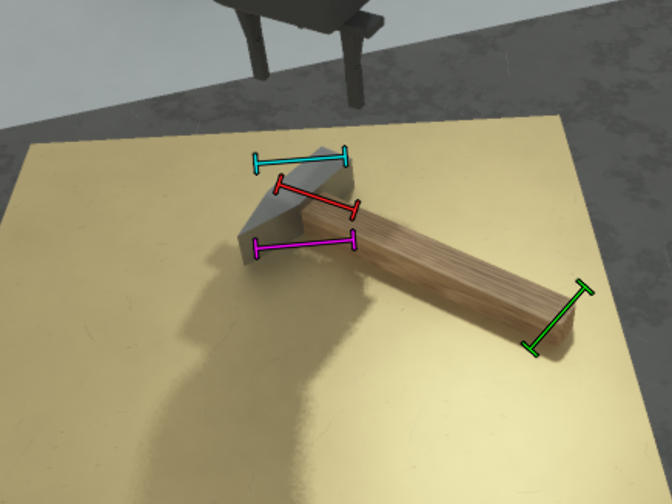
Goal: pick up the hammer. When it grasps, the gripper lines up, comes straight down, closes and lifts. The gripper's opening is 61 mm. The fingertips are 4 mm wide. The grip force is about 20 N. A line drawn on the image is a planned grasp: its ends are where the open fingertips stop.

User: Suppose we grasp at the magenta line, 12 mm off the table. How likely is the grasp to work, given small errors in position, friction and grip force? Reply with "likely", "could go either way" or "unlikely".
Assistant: unlikely
